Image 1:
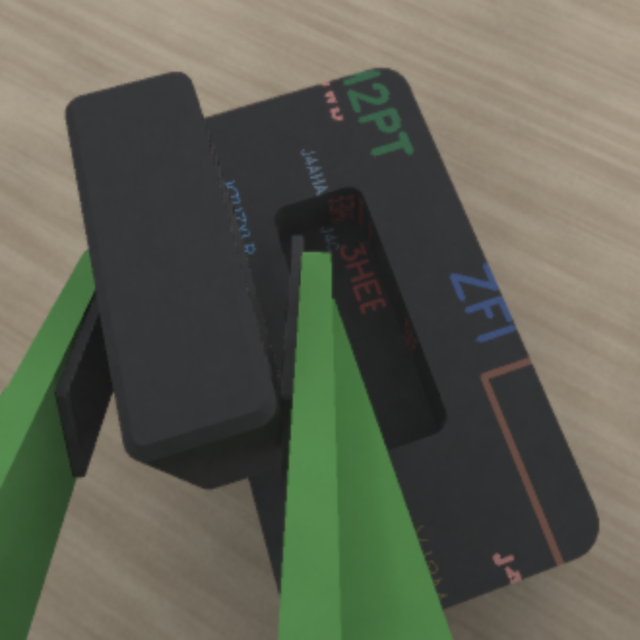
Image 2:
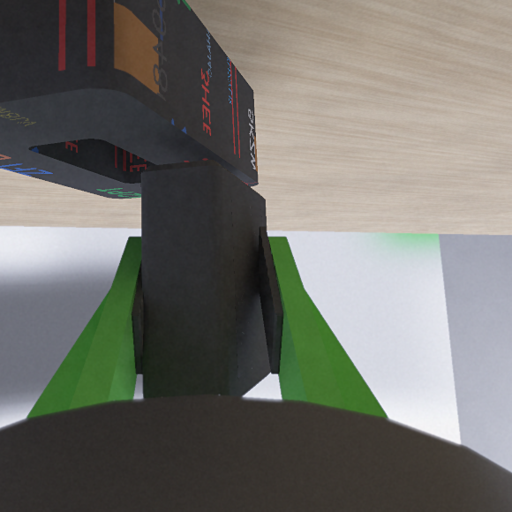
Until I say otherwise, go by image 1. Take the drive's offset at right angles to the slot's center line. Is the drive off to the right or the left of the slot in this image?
The left
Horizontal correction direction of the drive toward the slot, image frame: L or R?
R
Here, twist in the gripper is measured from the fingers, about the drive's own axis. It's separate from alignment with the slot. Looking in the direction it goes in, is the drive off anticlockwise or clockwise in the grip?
anticlockwise
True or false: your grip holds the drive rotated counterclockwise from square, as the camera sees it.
True
